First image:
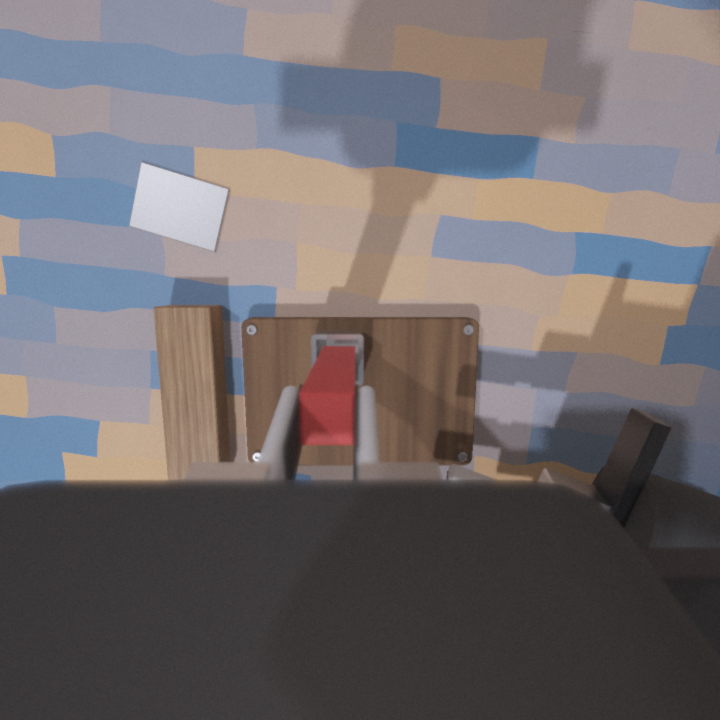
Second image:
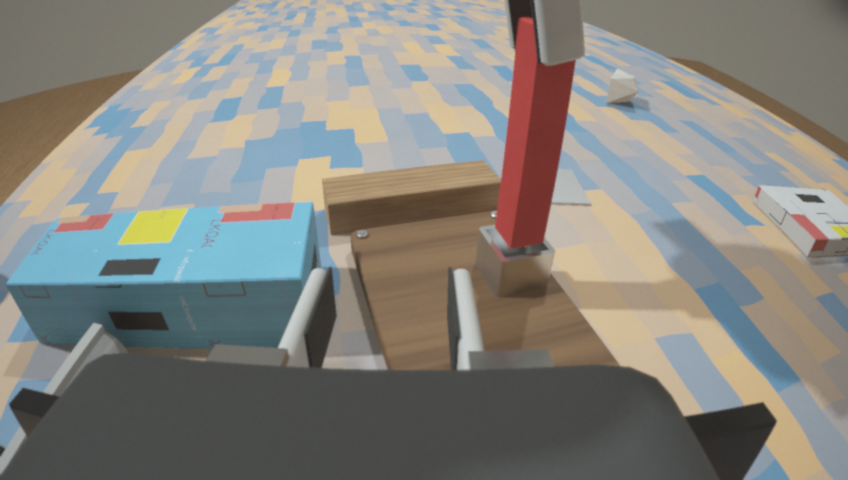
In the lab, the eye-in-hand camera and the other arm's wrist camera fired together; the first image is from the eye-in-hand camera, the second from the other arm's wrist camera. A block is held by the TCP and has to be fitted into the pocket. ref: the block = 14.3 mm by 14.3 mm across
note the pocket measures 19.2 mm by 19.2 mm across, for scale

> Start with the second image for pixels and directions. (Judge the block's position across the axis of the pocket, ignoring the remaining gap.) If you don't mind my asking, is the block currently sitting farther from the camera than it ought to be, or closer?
closer
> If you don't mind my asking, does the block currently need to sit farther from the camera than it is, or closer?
farther
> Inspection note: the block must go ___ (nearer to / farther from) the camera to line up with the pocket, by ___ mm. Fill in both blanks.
Farther from, 1 mm
